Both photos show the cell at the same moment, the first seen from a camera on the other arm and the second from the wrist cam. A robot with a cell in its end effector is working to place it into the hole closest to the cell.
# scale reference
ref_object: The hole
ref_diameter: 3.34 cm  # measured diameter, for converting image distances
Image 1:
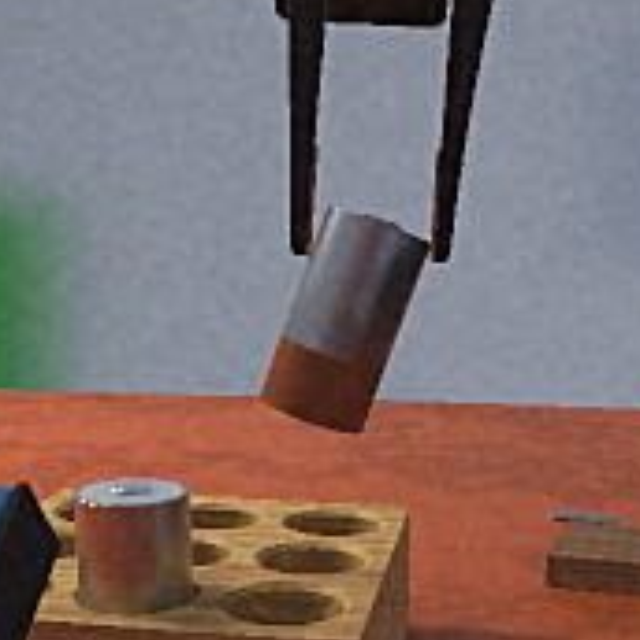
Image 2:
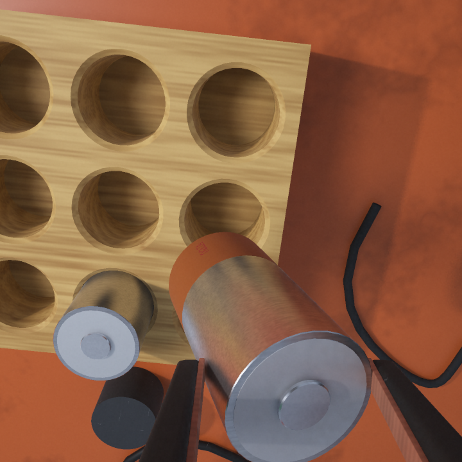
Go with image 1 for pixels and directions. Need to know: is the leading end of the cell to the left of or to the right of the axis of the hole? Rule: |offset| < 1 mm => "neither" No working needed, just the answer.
neither

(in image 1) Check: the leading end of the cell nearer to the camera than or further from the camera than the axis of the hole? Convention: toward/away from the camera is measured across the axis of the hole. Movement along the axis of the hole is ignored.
Nearer

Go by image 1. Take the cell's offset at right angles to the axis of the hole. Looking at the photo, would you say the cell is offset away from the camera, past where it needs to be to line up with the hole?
No

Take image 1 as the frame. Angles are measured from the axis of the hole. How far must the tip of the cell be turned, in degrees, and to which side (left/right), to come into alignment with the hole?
18 degrees, right

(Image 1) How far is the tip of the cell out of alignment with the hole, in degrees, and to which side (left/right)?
18 degrees, left
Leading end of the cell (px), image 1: (310, 414)
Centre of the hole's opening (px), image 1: (312, 557)
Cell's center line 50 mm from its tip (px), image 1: (367, 258)
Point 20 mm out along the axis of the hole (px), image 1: (312, 495)
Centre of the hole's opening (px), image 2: (224, 223)
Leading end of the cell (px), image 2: (219, 280)
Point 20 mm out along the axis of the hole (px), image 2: (223, 241)
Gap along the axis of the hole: 46.0 mm
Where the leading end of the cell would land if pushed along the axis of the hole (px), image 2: (223, 231)
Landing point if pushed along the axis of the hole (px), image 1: (310, 560)

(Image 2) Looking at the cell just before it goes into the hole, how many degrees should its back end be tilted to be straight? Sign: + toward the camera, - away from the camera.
-2°

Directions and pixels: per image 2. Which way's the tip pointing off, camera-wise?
Away from the camera.
